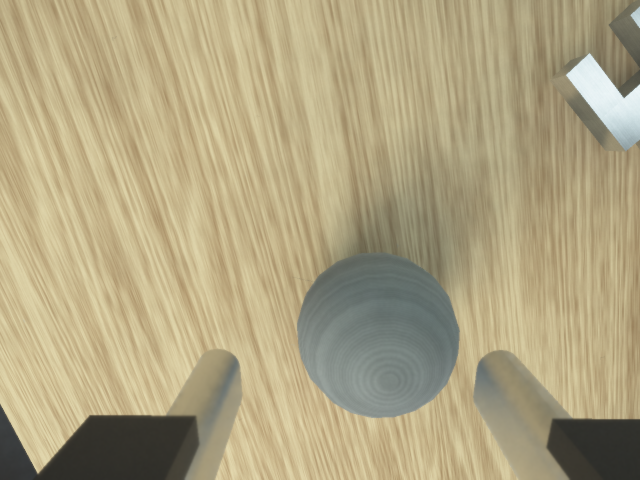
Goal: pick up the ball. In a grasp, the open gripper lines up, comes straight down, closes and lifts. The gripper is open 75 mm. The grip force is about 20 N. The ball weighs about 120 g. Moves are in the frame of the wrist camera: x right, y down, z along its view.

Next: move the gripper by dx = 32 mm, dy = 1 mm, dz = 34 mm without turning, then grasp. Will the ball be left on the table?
Yes
